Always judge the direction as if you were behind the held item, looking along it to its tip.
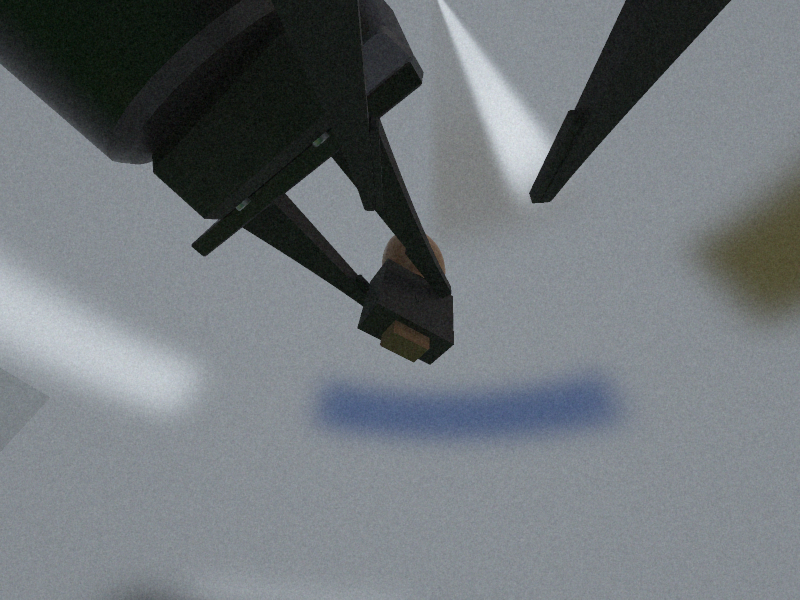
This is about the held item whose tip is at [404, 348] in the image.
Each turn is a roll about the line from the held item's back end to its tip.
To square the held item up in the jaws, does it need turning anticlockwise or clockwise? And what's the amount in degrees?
22 deg anticlockwise
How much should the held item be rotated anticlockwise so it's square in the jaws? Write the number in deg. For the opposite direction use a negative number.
22
